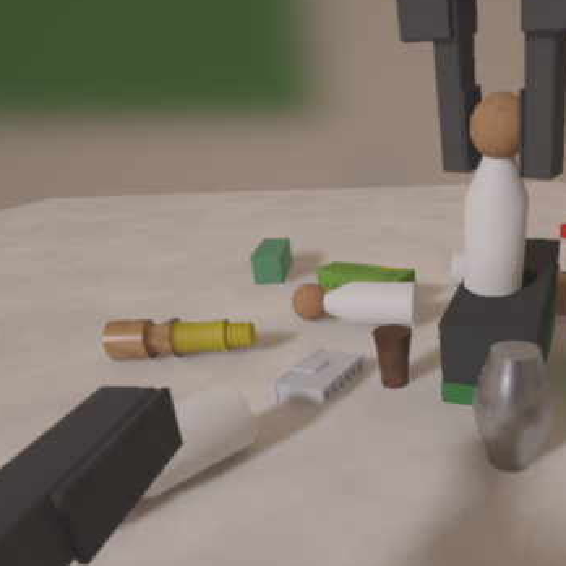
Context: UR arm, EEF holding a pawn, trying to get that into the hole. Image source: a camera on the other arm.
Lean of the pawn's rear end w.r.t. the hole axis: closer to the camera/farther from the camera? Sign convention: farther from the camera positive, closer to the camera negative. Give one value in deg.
-2
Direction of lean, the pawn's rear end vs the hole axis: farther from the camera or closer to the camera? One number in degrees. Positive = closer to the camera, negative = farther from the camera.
2
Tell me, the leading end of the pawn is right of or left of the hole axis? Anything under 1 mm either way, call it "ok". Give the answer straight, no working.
Left
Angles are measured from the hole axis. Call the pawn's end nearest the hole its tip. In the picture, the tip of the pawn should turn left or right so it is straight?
right
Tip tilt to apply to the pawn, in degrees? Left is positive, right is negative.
-3°
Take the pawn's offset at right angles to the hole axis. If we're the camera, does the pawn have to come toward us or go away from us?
away from us
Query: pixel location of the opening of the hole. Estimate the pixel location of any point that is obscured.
(507, 276)
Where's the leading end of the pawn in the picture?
(492, 283)
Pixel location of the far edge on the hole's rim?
(506, 264)
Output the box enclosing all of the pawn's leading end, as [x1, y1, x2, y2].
[465, 270, 520, 296]
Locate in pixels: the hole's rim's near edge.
(507, 290)
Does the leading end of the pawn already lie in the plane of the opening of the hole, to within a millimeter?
Yes
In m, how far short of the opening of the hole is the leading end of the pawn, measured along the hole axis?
0.0009 m
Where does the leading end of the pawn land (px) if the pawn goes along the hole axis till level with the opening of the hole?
(492, 285)
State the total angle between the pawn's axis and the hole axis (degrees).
4
